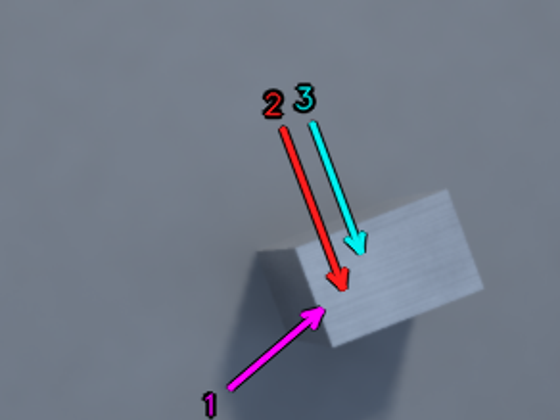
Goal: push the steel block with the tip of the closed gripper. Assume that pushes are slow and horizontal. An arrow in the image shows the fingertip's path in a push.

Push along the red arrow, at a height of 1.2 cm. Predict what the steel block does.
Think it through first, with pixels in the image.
The push goes from (283, 129) to (342, 287).
In the image, it goes mostly down.
The center of mass is at (362, 268).
The push's line passes left of the center of mass.
Pushing down, left of the center of mass, turns it counterclockwise.
Answer: It slides, and turns counterclockwise by about 50° (seen from above).
